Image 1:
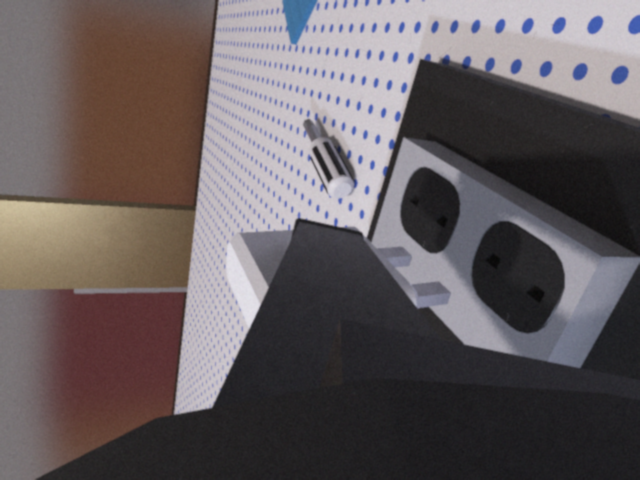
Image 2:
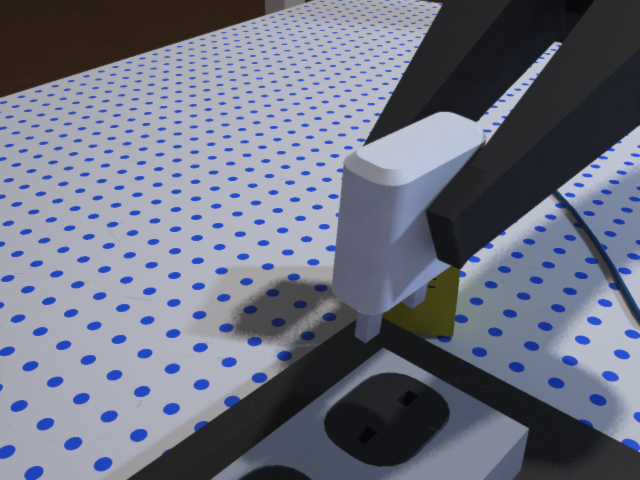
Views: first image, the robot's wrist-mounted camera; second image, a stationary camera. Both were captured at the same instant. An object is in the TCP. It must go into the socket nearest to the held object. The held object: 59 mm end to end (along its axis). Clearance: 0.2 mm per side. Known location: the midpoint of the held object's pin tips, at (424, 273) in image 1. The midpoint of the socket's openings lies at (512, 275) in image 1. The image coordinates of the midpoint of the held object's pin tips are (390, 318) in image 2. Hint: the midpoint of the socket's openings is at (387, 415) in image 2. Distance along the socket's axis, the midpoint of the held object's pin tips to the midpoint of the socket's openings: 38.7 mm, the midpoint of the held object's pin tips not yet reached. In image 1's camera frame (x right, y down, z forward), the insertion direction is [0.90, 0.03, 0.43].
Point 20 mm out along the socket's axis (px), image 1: (469, 275)
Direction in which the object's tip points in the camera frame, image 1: [0.92, -0.06, 0.39]
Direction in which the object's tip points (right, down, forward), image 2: [-0.07, 0.82, 0.56]
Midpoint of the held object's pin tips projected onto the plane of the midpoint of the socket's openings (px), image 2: (385, 414)
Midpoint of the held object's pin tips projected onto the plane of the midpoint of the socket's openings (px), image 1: (514, 273)

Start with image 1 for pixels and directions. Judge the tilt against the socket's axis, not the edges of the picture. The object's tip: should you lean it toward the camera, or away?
away

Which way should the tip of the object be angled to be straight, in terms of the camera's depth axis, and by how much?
Away from the camera, 3°

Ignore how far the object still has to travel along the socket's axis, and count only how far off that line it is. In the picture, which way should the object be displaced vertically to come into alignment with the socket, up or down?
Down

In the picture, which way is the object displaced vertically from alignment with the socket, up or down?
Up

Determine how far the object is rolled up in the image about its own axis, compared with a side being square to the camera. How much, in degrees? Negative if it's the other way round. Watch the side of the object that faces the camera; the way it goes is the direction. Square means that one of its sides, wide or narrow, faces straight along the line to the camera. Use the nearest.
-35

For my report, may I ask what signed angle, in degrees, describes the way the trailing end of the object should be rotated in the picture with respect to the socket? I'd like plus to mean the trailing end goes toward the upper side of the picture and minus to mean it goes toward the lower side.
+5°

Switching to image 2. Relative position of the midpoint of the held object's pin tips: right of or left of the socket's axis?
Left

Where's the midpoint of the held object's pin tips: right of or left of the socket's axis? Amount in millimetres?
0.6 mm left
